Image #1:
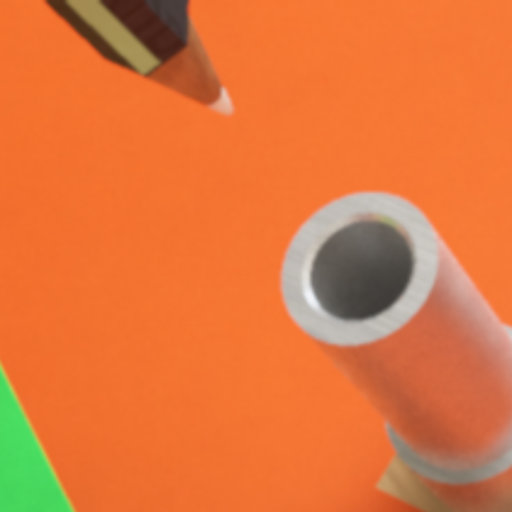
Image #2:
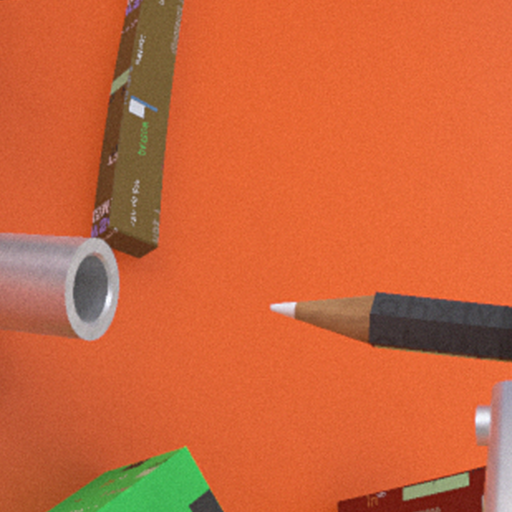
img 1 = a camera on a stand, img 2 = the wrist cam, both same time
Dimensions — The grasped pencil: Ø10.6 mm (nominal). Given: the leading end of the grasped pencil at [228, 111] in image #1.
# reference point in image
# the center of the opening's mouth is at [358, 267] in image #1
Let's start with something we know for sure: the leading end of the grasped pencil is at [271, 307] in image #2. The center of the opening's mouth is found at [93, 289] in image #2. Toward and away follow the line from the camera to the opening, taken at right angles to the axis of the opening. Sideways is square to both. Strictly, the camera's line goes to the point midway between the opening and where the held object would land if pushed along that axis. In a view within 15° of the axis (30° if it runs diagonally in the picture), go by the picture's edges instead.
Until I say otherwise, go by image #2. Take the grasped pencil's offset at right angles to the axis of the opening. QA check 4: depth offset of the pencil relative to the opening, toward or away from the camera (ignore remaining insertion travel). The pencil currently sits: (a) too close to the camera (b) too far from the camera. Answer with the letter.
a

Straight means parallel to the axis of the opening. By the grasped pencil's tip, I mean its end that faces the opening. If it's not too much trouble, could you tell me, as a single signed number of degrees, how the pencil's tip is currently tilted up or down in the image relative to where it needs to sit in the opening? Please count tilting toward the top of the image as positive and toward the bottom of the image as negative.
+3°

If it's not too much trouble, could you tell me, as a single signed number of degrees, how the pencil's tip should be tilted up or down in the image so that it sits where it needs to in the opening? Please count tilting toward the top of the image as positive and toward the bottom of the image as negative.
-3°

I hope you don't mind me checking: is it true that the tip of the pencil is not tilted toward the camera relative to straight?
No

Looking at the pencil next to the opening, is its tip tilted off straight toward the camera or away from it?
Its tip is tilted off toward the camera.

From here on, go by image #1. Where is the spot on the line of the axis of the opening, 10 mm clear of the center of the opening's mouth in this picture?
[330, 233]

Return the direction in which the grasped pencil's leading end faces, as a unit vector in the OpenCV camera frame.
[0.35, 0.24, 0.90]

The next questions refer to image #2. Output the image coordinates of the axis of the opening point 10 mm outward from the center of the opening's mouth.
[134, 293]

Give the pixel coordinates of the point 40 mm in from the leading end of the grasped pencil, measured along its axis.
[488, 332]

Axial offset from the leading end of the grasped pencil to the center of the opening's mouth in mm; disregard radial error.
39.8 mm

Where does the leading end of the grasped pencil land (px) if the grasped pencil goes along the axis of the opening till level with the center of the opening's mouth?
[91, 292]

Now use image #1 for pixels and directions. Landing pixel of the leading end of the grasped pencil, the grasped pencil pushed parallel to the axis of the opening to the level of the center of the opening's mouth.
[353, 264]
